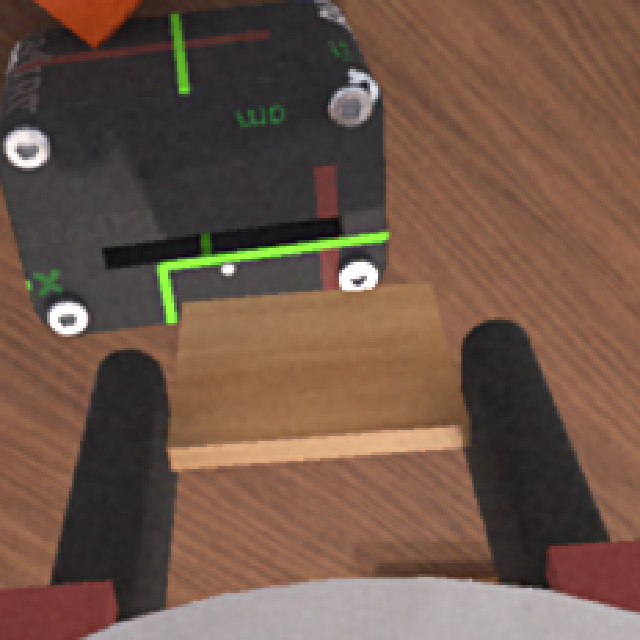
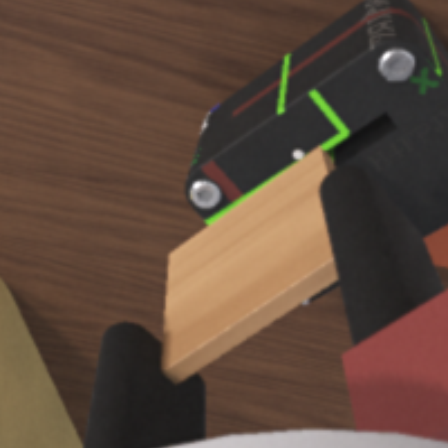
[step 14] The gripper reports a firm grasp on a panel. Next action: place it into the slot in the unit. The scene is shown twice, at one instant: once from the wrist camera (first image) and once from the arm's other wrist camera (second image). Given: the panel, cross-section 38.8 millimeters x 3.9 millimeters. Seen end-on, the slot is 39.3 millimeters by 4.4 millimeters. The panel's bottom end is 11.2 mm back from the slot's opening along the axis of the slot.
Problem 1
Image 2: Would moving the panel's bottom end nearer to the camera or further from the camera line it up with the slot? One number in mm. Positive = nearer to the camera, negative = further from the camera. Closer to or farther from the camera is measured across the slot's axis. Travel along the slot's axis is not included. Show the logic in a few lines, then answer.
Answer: Image 2: leading end at (248, 207), slot at (312, 171)
Image 1: leading end at (307, 302), slot at (224, 242)
Let g be the gap along the axis, d the offset away from image 2's camera, and s the offset to the right in image 2
s ≈ -12.4 mm
In image 2 it looks 7.8 mm out along the axis: 0.49 g + 0.87 d + 0.06 s = 7.8
In image 1 it looks 11.2 mm out along the axis: 0.55 g - 0.6 d - 0.58 s = 11.2
Solving: g = 11.1 mm, d = 3.5 mm
Final answer: 3.5

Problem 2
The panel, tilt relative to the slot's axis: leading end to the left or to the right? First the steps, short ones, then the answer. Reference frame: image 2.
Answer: Leading end at (248, 207)
30 mm back along its center line: (255, 301)
If it were straight, that would be at (232, 301)
The difference has a component of 22.7 px to the right
At about 5.93 px/mm, that's 22.7 / 5.93 = 3.8 mm
Its back end leans asin(3.8 / 30) = 7° that way, so its leading end points to the left
Final answer: left

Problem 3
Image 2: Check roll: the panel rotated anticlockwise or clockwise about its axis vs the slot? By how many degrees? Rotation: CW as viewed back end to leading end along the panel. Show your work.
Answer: Across its leading end, its midline runs from (175, 259) to (326, 152)
Matched to the slot, that would run from (175, 259) to (326, 152)
So it's rolled about 0°
Final answer: 0°
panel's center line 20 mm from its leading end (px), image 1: (313, 377)
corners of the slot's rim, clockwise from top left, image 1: (101, 247), (343, 215), (344, 237), (106, 270)
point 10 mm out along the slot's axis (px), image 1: (230, 277)
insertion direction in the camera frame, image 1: [-0.13, -0.55, 0.82]
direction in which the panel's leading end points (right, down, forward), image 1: [-0.02, -0.50, 0.87]
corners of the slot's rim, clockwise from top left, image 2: (234, 210), (385, 112), (398, 127), (246, 224)
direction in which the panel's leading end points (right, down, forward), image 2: [-0.02, -0.50, 0.87]
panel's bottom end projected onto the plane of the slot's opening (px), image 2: (252, 179)
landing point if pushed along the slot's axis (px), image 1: (297, 262)
